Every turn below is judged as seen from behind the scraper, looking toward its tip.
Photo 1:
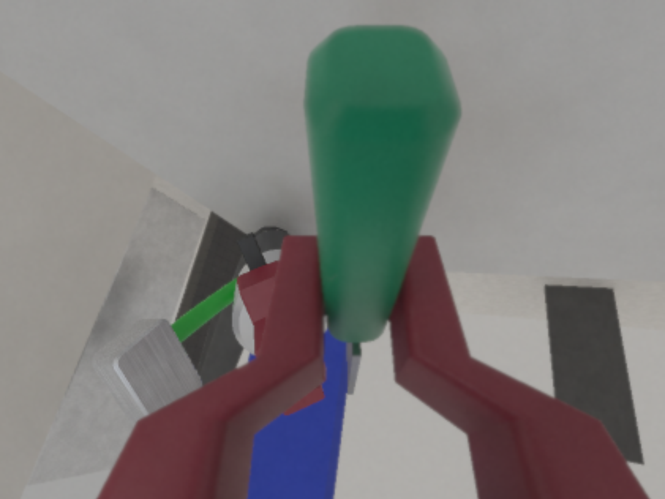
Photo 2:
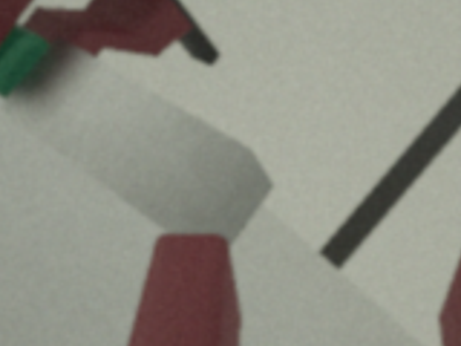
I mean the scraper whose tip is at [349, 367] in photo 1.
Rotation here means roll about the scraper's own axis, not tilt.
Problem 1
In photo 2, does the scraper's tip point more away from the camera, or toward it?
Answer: toward

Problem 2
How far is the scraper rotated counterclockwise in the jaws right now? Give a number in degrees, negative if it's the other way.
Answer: 0
